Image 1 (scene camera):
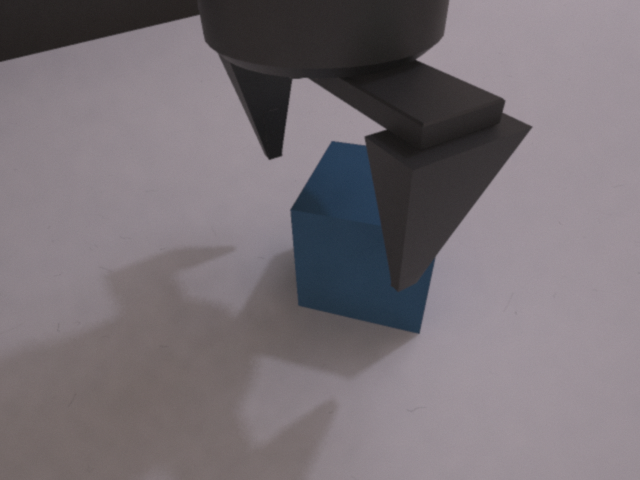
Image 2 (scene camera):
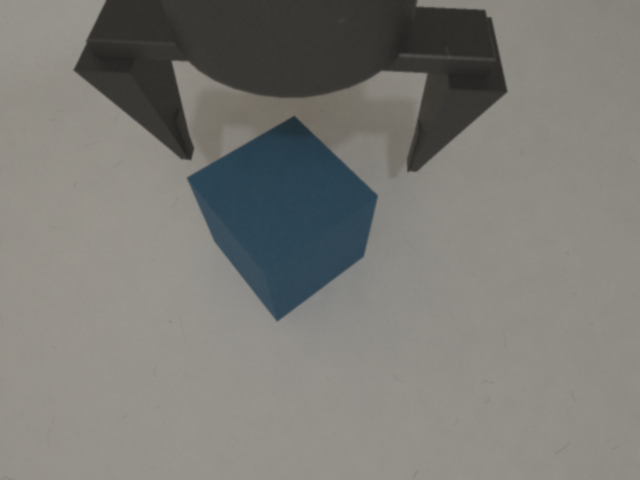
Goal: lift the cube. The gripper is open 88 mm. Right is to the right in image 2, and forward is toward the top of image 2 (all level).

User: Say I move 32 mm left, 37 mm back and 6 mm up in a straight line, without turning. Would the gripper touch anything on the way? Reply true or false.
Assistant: true
